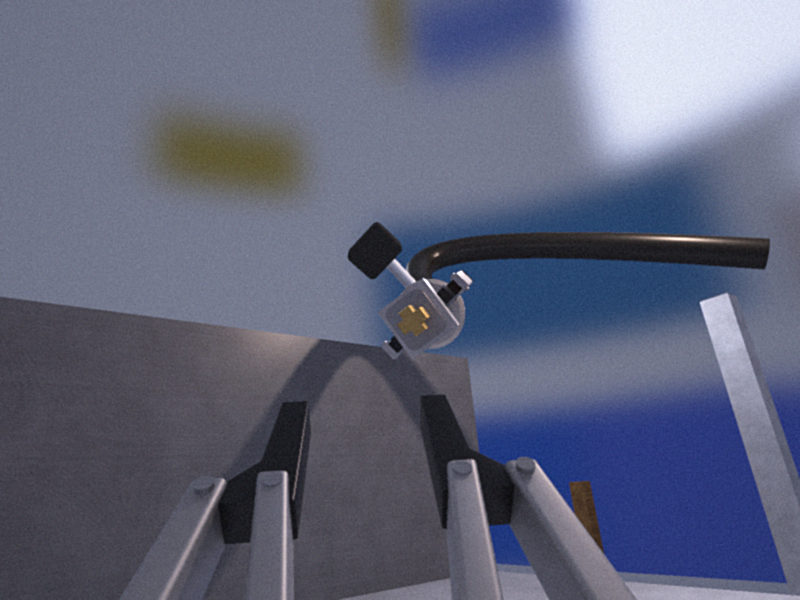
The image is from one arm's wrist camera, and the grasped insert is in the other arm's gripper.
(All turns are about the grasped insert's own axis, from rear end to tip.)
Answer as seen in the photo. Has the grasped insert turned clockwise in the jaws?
Yes
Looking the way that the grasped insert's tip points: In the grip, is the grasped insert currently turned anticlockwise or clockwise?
Anticlockwise
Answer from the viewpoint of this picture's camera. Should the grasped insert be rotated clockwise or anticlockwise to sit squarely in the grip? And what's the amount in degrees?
Anticlockwise, 8°
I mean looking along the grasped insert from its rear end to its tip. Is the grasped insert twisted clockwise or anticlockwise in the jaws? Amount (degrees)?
Anticlockwise, 8°
